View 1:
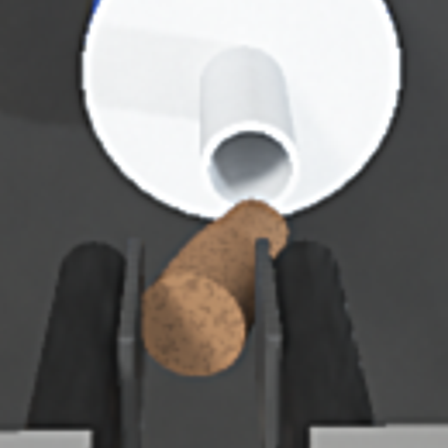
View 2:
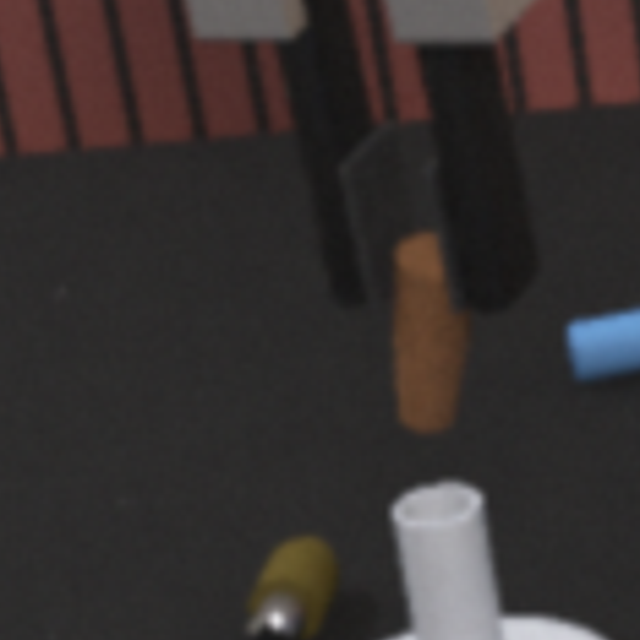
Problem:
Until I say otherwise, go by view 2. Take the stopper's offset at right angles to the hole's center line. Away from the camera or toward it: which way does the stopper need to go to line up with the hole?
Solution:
toward

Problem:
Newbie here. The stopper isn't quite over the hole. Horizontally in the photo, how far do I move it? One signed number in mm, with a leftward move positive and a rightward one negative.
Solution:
+1 mm

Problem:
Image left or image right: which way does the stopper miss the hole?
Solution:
Image right

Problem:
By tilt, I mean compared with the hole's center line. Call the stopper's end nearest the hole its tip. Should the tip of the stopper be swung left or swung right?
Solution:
It should be swung right.

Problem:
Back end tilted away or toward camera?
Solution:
toward

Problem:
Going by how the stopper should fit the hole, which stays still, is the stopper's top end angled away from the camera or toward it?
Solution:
The top end is angled 13.5 degrees toward the camera.
